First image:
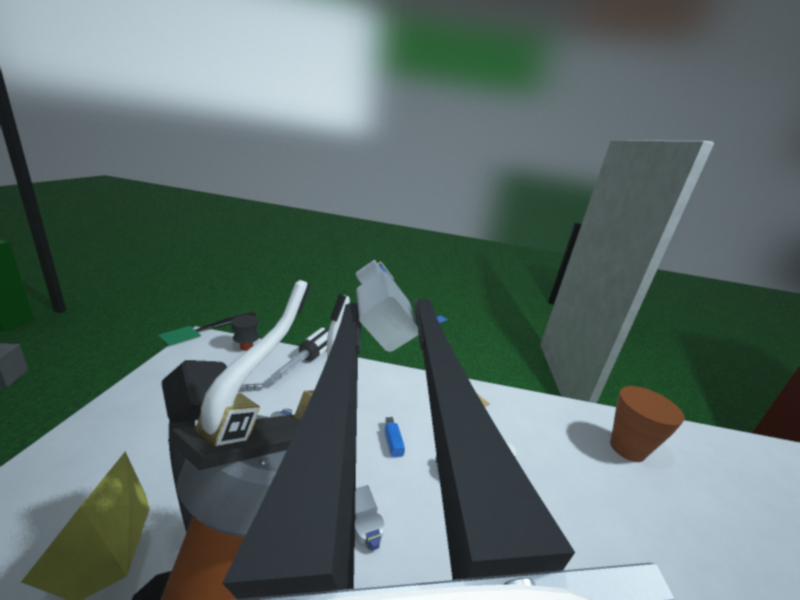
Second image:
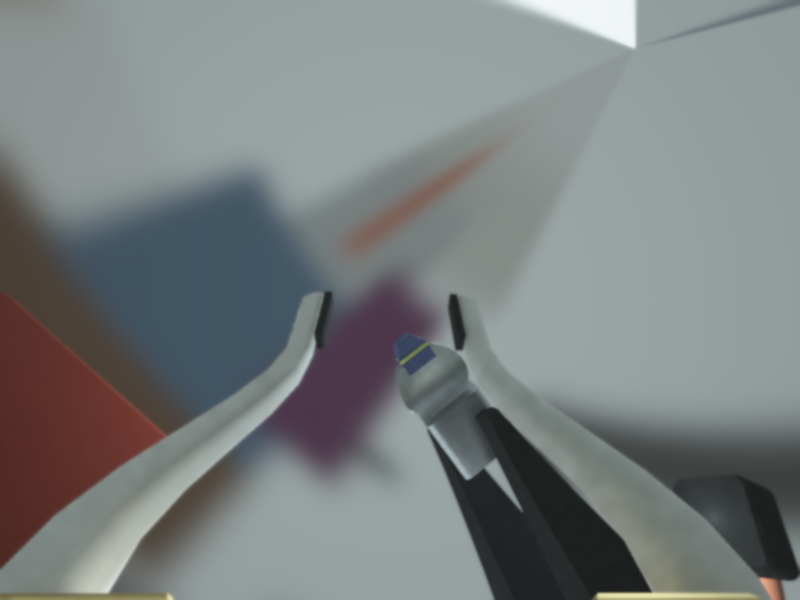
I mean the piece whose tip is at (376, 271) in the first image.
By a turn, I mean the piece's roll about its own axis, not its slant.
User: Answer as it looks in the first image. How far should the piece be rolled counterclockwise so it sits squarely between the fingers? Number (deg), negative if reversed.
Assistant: -31
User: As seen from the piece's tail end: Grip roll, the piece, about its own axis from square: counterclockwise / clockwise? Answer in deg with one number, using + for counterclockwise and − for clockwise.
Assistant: 31
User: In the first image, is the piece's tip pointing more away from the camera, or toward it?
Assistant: away
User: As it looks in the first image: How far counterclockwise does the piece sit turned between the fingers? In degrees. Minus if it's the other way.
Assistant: 31
